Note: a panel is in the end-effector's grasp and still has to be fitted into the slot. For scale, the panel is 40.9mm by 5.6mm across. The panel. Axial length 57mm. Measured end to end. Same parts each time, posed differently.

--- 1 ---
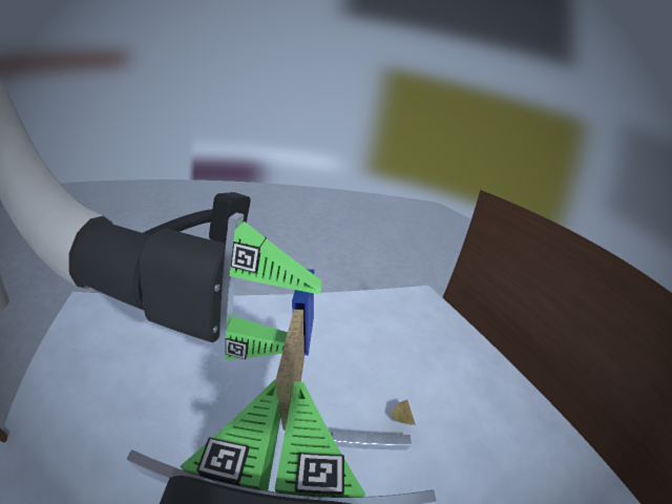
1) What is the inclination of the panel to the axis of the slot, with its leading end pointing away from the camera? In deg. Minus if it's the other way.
0
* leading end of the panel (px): x=299, y=336
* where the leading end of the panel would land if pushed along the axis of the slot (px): x=300, y=330

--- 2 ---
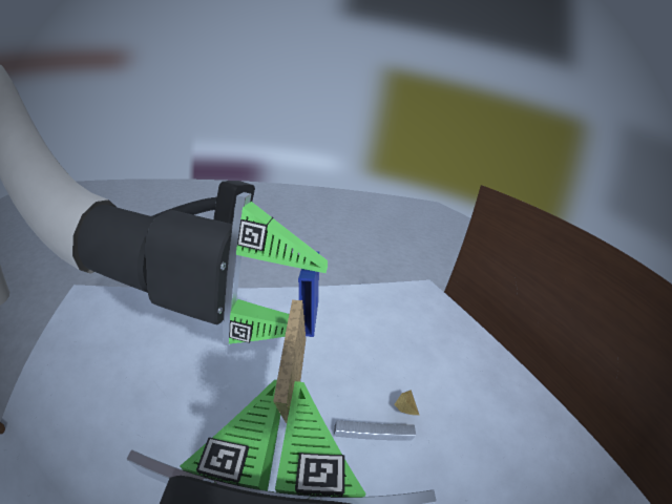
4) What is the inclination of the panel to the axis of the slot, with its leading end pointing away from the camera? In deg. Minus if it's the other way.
-19
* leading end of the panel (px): x=299, y=321
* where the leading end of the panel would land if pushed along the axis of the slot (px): x=302, y=307

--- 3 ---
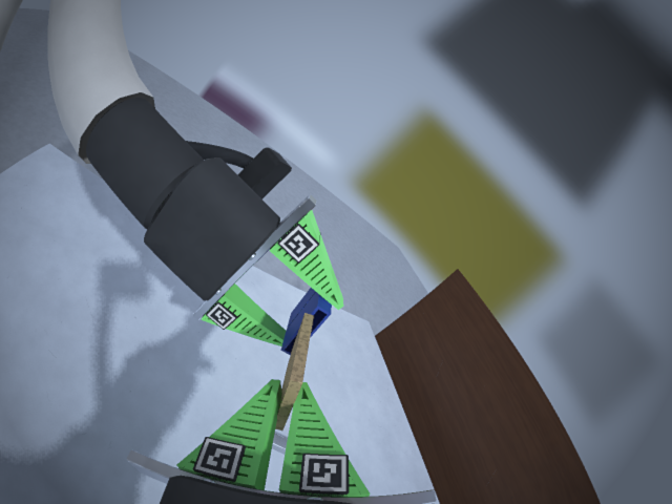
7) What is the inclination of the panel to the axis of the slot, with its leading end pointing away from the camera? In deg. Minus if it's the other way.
4
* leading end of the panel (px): x=300, y=339
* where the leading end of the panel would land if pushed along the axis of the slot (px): x=300, y=337

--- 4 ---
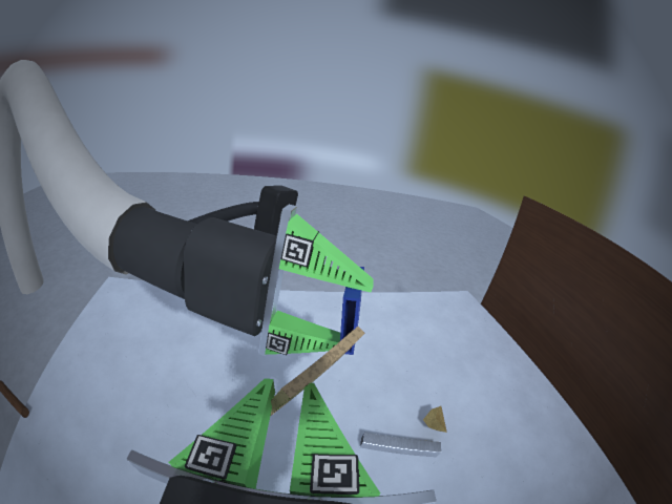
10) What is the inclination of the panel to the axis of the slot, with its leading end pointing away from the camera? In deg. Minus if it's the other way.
-4
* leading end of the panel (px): x=346, y=346
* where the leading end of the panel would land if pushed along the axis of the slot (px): x=348, y=333

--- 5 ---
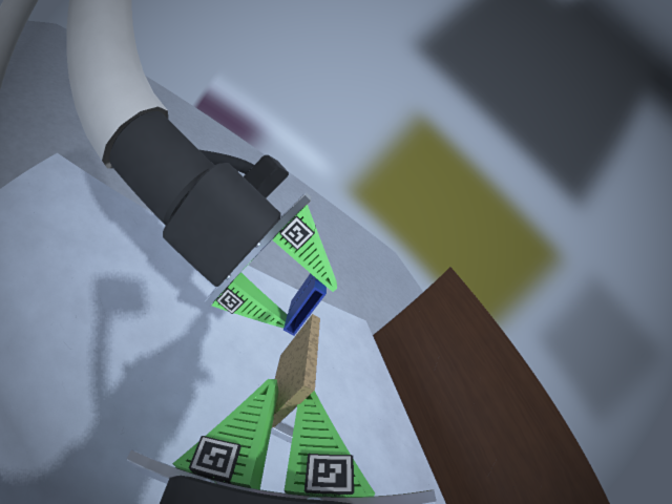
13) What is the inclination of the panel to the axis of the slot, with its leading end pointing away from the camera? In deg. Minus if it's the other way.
0
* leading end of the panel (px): x=299, y=337
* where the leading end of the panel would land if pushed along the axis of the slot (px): x=303, y=313

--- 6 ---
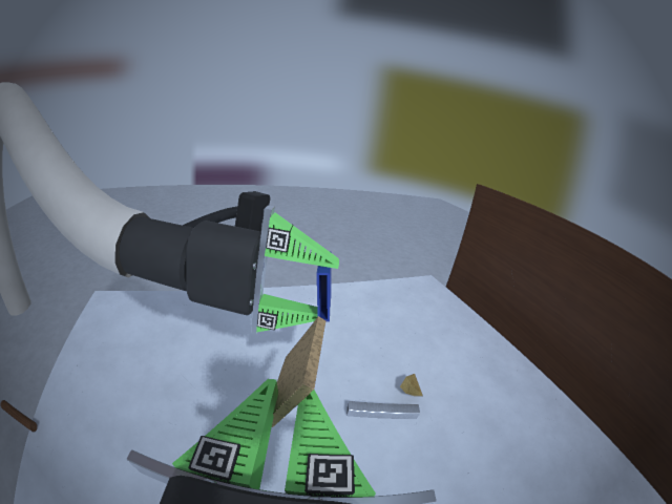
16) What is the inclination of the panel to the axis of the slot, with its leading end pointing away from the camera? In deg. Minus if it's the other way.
4
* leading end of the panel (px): x=304, y=340
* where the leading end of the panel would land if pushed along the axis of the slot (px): x=312, y=298

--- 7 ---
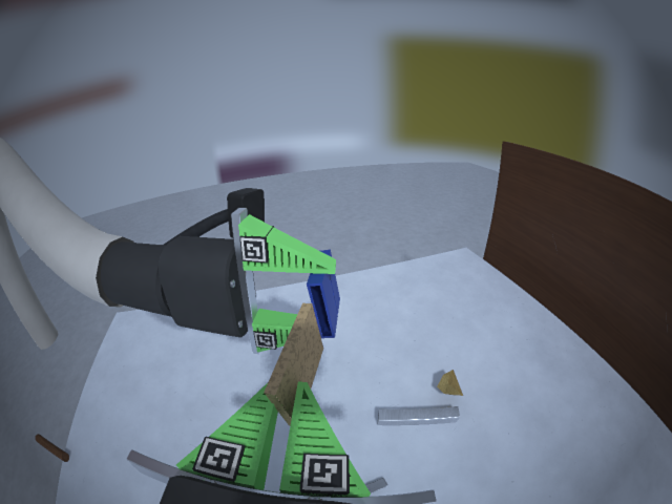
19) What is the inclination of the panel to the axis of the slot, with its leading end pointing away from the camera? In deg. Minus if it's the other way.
-9
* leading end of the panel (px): x=314, y=327
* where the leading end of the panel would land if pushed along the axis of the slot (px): x=317, y=313

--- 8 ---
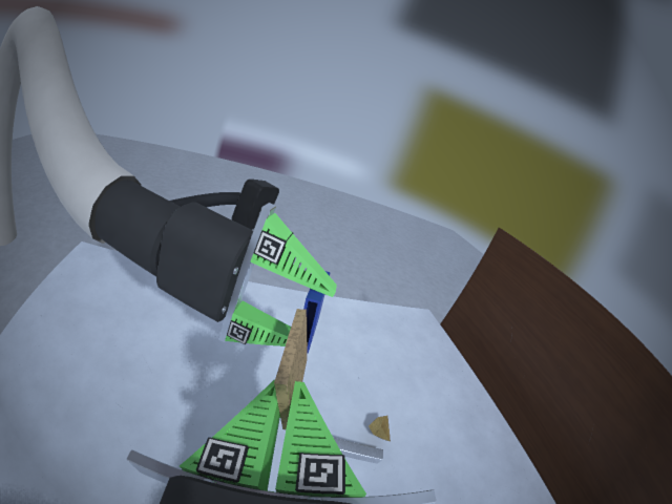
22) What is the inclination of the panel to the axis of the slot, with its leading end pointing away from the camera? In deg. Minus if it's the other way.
-2
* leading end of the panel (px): x=302, y=335
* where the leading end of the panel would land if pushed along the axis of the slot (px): x=306, y=324
